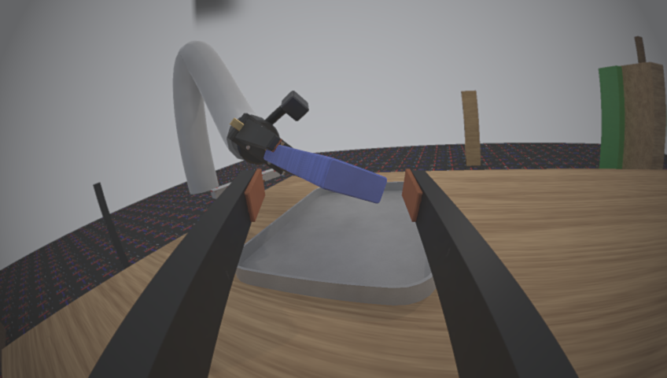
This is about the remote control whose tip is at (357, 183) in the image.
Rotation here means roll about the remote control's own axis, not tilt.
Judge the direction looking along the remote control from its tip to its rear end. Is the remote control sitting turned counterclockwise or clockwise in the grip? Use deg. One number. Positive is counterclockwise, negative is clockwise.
17.3
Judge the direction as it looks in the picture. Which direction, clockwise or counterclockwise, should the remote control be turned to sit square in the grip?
clockwise
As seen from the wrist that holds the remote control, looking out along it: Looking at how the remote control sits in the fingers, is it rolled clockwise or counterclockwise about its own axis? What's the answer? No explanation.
clockwise
